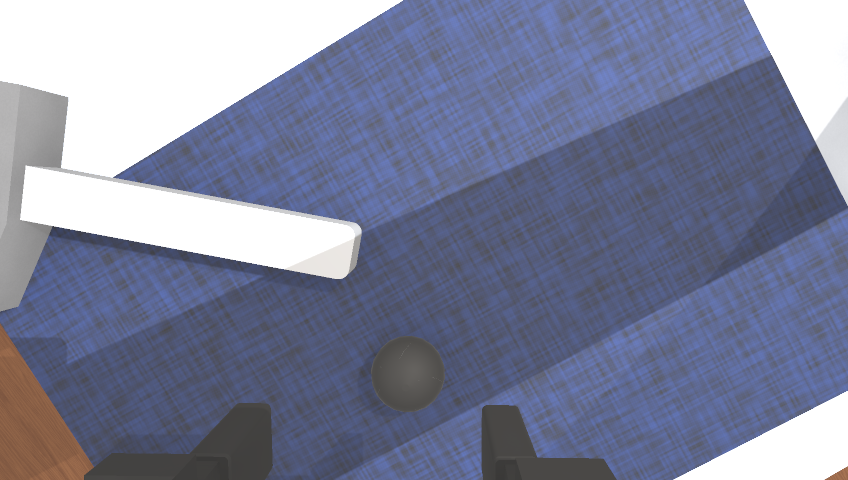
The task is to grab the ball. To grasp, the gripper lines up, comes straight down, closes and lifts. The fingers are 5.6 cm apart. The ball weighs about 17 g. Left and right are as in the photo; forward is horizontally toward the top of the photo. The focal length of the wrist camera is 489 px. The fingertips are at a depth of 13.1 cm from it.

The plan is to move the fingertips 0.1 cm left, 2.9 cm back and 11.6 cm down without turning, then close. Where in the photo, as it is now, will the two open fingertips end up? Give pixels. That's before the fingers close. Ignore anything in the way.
(349, 378) and (458, 379)

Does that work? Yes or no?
Yes

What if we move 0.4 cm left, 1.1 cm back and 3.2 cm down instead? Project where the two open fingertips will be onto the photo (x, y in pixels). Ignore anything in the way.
(293, 418) and (459, 420)

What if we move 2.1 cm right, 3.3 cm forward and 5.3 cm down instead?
(374, 280) and (527, 280)
